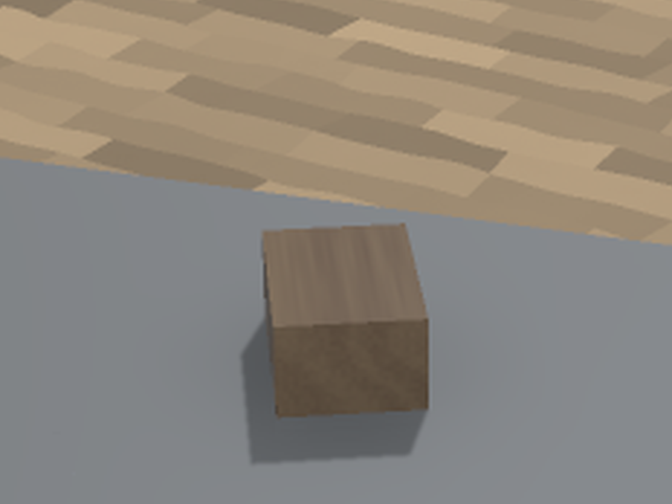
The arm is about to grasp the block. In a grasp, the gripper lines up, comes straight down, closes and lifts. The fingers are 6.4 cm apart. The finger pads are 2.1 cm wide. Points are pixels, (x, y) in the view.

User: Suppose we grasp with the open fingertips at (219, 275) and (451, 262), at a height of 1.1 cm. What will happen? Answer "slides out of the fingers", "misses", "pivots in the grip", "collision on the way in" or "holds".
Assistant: holds
